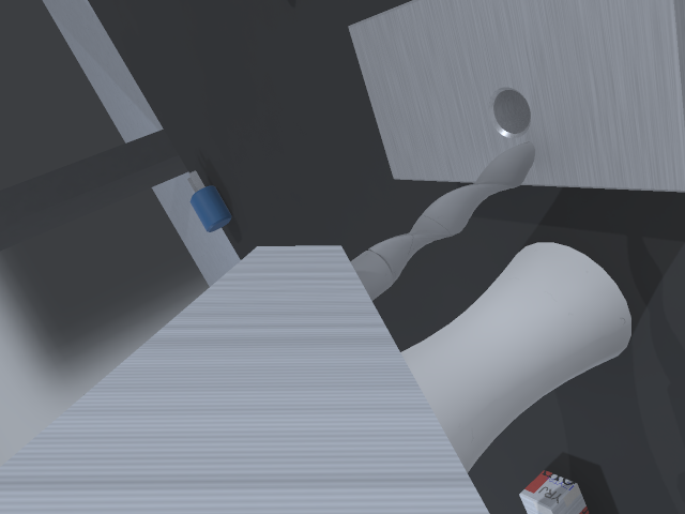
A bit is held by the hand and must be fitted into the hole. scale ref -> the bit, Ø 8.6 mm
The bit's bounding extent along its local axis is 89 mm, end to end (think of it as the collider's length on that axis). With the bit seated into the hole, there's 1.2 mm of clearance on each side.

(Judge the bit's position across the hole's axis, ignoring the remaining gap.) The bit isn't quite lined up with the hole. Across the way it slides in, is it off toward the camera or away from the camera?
toward
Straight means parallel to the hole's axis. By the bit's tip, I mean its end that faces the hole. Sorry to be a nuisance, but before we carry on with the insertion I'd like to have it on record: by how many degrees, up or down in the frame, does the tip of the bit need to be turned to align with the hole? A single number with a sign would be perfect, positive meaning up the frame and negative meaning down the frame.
-5°
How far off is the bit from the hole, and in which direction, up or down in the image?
11.3 mm down
